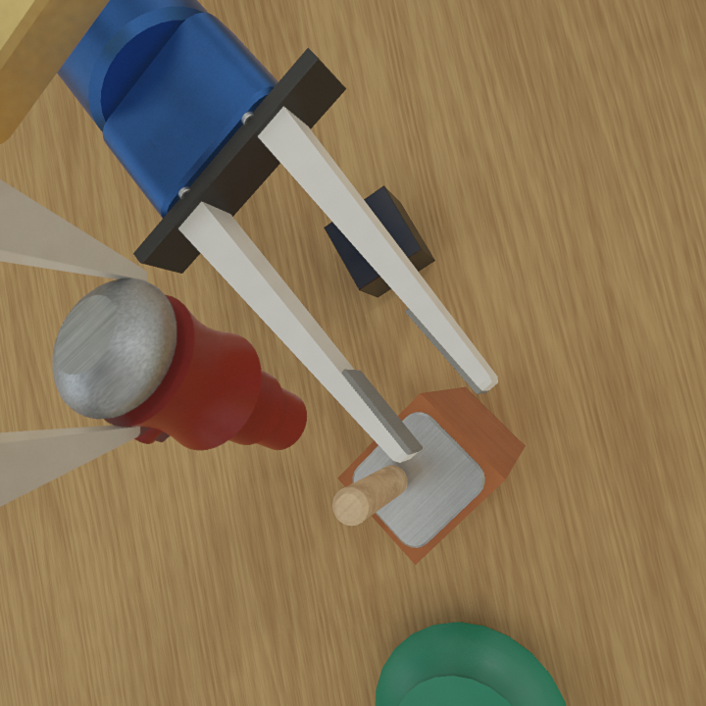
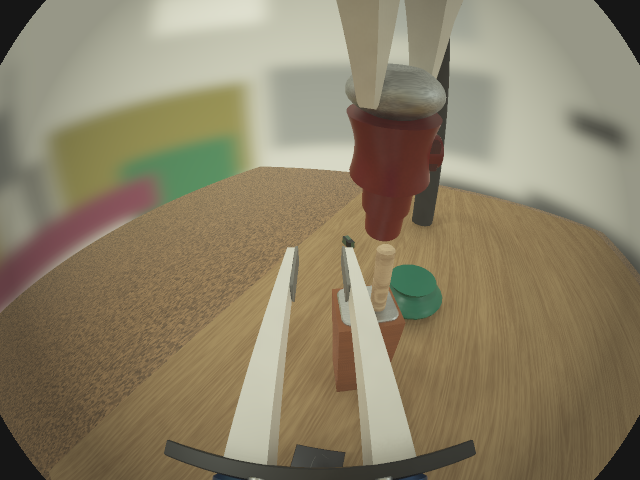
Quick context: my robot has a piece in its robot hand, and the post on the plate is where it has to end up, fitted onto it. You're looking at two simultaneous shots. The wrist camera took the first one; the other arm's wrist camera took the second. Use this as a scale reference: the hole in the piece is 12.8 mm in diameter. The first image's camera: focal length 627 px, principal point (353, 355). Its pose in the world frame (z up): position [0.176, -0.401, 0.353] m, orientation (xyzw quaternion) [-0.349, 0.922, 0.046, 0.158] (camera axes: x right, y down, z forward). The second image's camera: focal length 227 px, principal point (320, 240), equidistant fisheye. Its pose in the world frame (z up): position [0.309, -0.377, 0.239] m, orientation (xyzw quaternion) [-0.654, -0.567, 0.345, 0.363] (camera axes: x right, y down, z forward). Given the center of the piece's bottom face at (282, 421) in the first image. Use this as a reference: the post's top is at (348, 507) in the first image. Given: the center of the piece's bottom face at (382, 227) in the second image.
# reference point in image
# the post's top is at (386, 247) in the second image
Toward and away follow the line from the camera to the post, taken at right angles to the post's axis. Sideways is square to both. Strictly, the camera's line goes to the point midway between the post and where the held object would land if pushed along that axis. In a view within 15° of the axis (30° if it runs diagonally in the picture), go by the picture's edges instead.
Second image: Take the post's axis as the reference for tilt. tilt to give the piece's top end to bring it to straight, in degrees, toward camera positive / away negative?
-21°
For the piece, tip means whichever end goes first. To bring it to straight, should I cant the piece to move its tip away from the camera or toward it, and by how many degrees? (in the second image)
Tip toward the camera, 21°
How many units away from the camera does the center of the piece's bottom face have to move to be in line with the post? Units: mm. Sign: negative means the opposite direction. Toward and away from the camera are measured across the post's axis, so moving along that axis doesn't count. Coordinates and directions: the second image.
+30.4
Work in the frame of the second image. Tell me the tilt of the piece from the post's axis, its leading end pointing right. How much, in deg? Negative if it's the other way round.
-2
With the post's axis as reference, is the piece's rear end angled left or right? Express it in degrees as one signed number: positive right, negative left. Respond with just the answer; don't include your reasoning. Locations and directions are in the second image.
+2
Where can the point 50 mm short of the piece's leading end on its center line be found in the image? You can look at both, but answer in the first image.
(150, 363)
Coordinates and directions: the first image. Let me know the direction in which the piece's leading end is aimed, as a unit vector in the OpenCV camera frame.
[0.47, 0.34, 0.81]
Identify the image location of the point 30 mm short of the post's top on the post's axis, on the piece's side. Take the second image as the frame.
(391, 202)
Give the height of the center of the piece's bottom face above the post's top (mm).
28.6 mm
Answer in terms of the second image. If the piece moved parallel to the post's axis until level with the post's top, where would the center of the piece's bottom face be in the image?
(377, 277)
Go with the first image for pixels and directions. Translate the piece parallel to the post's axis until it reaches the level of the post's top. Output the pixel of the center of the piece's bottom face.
(320, 414)
